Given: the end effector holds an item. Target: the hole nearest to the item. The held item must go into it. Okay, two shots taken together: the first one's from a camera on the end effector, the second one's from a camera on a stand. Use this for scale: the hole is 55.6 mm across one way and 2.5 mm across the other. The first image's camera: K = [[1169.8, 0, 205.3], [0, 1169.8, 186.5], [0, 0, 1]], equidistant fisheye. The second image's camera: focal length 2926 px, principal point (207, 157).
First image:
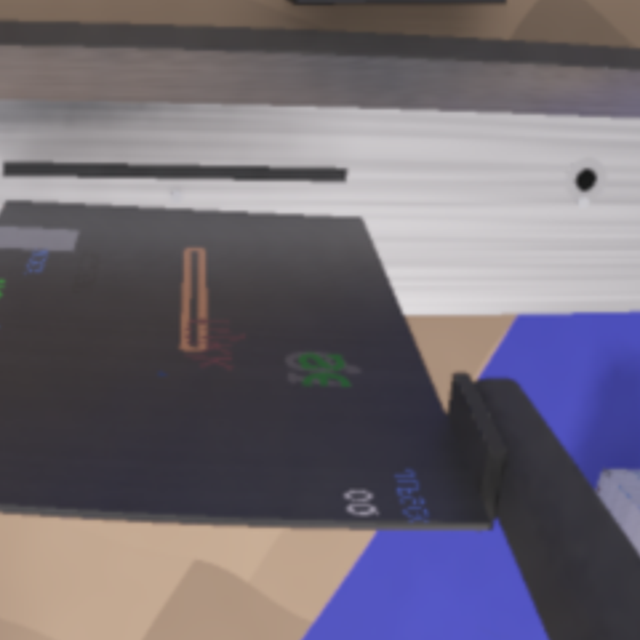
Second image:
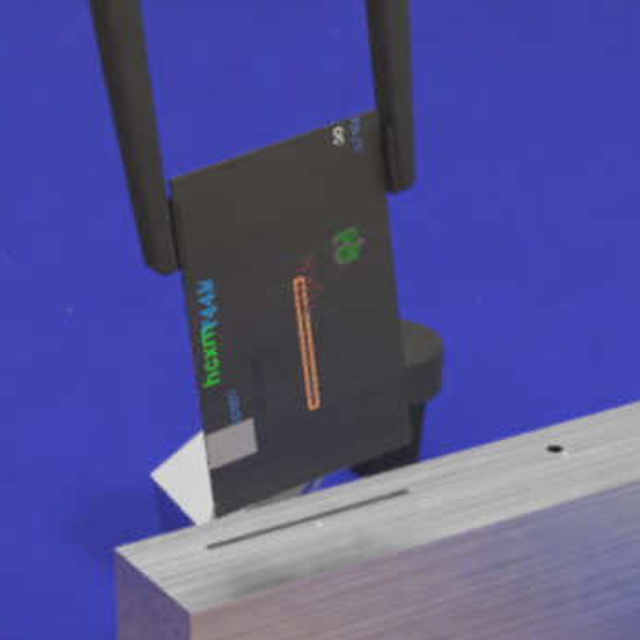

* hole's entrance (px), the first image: (177, 171)
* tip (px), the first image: (184, 210)
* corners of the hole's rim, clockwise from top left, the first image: (2, 161), (348, 167), (346, 182), (2, 176)
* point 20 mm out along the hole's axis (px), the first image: (191, 208)
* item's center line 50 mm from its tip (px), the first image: (177, 345)
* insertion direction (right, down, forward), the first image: [-0.12, -0.27, 0.95]
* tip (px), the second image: (315, 479)
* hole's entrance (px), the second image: (309, 518)
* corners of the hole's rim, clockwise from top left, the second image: (203, 545), (405, 488), (411, 492), (209, 550)
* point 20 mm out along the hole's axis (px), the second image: (308, 441)
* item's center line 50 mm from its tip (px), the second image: (292, 288)
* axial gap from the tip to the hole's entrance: 1.2 cm
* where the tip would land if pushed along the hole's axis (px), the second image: (315, 523)
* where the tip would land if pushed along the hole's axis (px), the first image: (176, 189)

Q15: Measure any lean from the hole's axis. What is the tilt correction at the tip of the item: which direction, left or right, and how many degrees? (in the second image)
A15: Left, 6°

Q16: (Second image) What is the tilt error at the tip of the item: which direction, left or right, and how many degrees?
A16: Right, 6°

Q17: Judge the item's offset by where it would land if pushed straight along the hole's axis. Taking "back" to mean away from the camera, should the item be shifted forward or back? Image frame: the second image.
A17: back

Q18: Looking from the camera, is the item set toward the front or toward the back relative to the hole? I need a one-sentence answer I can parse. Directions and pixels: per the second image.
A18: It is set toward the front.

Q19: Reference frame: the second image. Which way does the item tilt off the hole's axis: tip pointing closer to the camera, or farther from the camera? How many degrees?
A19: farther, 4°

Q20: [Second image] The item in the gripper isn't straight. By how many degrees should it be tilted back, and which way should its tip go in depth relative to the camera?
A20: 4°, tip toward the camera

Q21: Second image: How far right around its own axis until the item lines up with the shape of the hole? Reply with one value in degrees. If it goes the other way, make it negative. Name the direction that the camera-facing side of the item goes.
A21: 0
